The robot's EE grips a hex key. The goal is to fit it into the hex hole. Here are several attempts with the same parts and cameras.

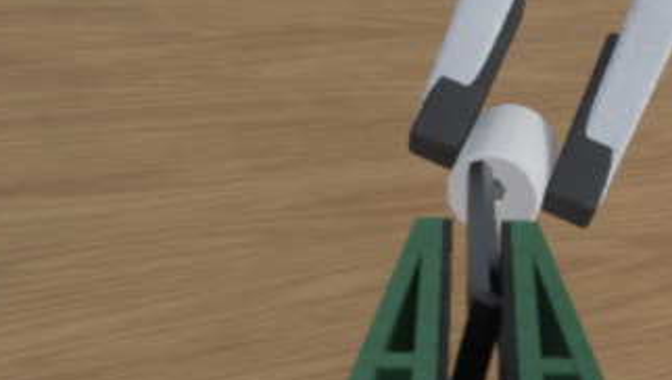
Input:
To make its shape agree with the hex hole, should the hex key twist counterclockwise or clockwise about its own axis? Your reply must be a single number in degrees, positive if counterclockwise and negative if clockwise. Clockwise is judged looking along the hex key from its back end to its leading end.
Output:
-3
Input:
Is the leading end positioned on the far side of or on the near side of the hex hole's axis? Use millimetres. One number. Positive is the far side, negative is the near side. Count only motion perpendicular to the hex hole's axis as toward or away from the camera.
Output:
-6
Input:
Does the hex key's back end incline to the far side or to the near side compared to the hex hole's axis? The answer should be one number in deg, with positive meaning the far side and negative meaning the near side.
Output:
-17

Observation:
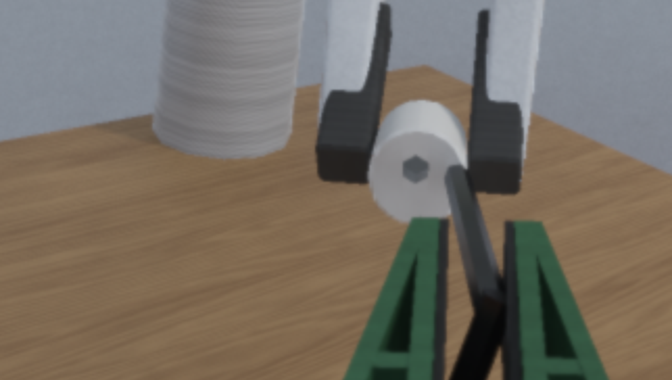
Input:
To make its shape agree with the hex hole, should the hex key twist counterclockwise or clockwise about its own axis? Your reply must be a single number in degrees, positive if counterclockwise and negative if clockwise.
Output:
20
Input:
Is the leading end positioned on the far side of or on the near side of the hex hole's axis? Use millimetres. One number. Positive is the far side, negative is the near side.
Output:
0
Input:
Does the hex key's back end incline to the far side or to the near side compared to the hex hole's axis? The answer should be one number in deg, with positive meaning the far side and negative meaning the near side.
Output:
-3

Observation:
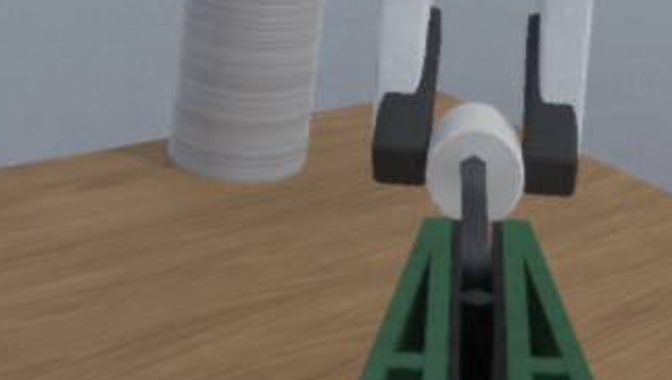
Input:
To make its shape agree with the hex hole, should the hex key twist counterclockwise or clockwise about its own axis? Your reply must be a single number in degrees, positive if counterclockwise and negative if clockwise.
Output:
0
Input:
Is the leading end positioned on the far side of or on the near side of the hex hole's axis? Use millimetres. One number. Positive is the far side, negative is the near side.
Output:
0
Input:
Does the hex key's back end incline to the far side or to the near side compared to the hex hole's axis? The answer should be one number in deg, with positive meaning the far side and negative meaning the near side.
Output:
0

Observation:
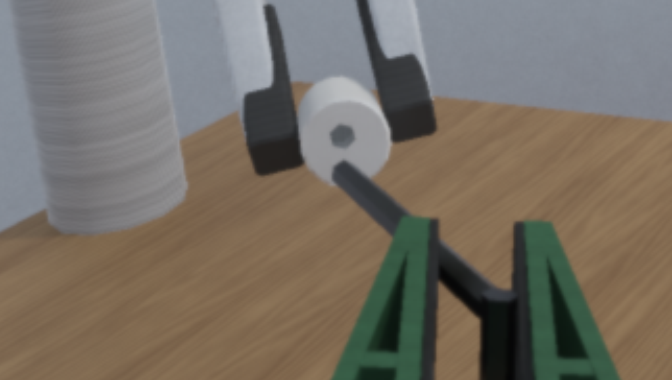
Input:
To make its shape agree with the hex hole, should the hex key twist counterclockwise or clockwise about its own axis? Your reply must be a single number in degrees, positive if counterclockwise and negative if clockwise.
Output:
16
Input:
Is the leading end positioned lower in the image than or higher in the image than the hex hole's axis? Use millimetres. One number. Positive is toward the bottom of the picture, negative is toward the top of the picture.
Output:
0

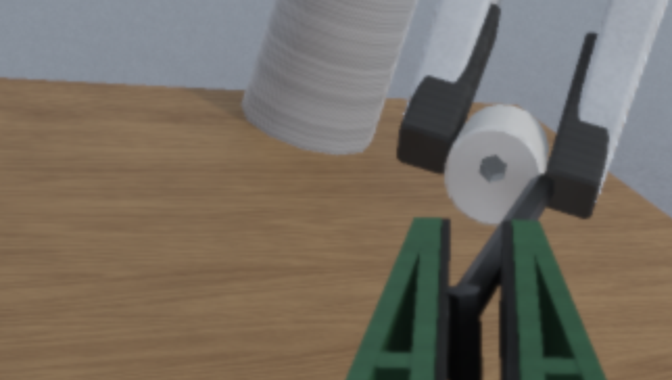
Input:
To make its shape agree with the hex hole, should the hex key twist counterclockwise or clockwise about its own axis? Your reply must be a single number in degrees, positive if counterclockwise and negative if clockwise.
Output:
-15
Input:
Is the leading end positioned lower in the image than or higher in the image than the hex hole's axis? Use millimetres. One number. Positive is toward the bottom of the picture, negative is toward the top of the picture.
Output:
2
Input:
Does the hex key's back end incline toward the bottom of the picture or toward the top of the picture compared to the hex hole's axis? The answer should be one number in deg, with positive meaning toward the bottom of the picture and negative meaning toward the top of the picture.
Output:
-1

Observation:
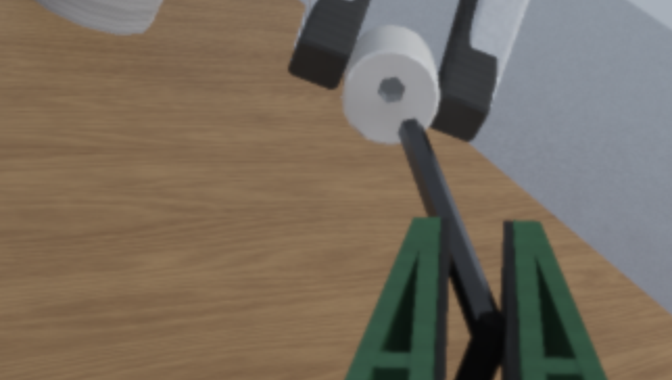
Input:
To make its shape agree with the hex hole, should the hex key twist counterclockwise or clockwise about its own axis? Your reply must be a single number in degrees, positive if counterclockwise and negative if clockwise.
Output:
0
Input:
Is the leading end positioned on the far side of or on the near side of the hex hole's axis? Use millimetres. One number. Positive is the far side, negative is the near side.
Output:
4
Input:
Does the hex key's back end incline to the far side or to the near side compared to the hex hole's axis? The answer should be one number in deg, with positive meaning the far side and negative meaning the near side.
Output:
6

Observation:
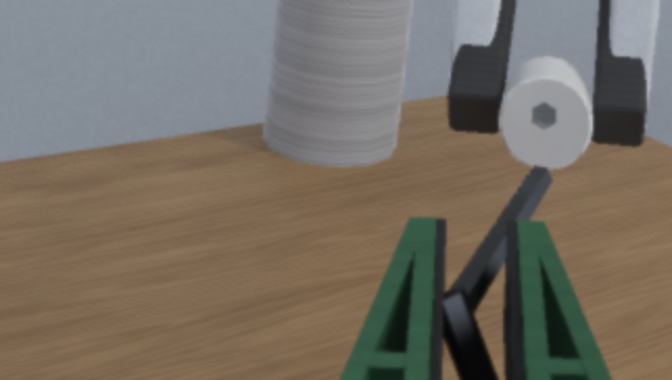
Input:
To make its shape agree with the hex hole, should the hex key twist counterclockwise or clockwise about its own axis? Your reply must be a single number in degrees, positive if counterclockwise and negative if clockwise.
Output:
-23
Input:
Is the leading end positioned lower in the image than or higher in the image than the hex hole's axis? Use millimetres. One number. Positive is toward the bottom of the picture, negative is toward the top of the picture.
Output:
6
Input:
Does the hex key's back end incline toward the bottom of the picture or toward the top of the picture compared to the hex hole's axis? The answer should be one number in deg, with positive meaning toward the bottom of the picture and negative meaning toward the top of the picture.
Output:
0

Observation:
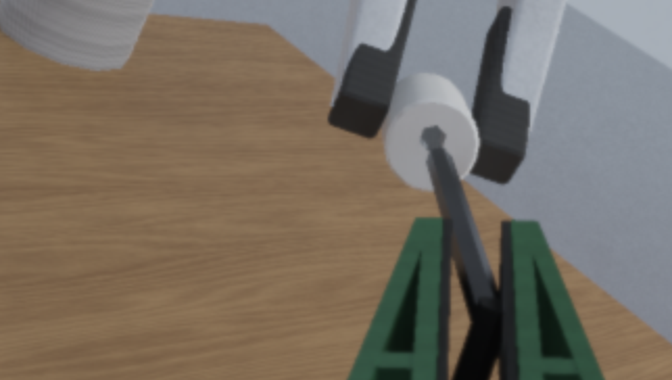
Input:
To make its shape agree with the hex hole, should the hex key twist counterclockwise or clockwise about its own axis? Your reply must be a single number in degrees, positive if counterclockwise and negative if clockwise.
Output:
0
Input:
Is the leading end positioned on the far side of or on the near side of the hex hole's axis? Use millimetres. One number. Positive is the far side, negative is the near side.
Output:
0
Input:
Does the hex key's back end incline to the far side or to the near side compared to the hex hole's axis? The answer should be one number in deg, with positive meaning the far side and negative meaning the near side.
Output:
0
